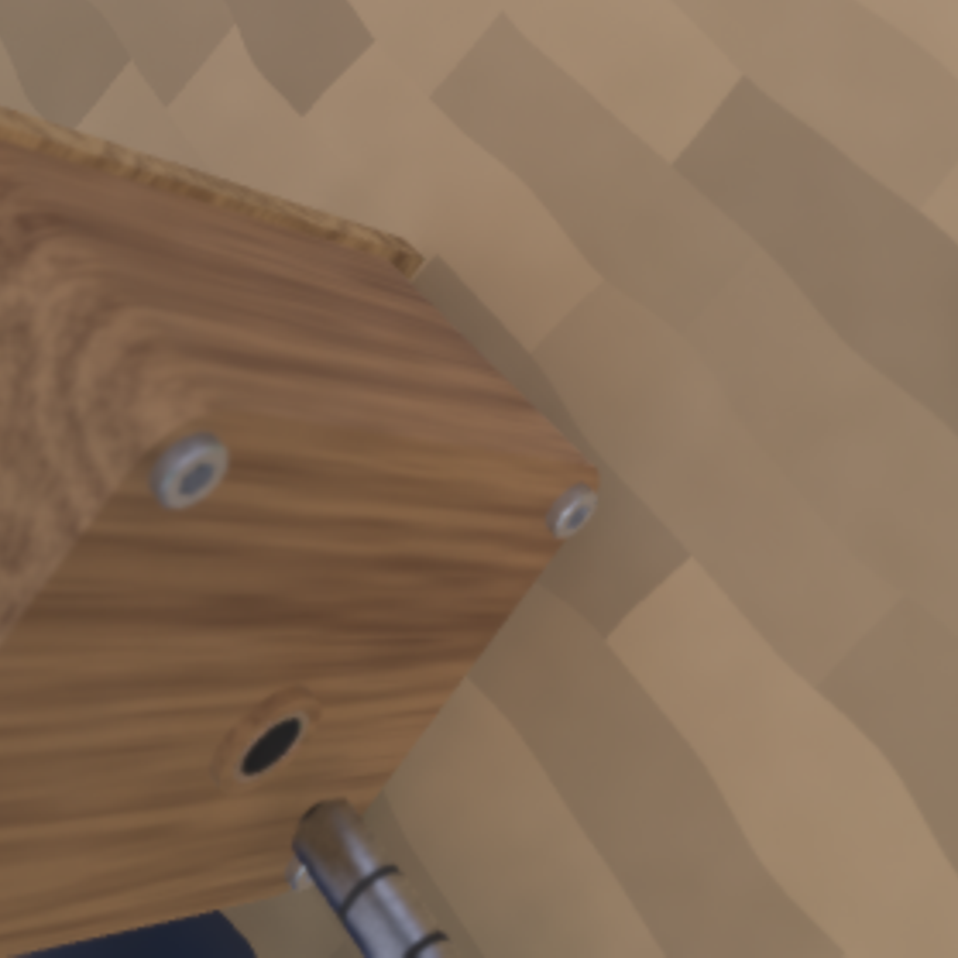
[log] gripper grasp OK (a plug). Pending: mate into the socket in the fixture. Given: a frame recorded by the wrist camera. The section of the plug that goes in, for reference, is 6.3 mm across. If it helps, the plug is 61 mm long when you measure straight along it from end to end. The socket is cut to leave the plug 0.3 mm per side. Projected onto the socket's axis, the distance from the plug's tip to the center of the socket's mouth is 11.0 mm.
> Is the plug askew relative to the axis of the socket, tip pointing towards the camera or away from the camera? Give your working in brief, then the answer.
Tip at (316,818)
10 mm back along its center line: (375,903)
If it were straight, that would be at (380,904)
The difference has a component of 4.0 px towards the camera
At about 3.74 px/mm, that's 4.0 / 3.74 = 1.1 mm
Its tail end leans asin(1.1 / 10) = 6° that way, so its tip points away from the camera
Final answer: Away
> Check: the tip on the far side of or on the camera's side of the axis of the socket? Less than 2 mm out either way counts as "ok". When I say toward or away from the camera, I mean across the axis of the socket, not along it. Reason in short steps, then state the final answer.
Tip at (316,818), socket at (271,746)
Gap along the axis ≈ 11.0 mm
Pushed straight in, it lands at (250,730)
Its miss has a component of 25.6 px towards the camera
Scale that way ≈ 4.3 px/mm
Offset = 25.6 / 4.3 = 6.0 mm
Final answer: Camera's side
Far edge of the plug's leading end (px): (323,827)
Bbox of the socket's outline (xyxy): [241, 717, 300, 775]
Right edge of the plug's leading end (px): (335,801)
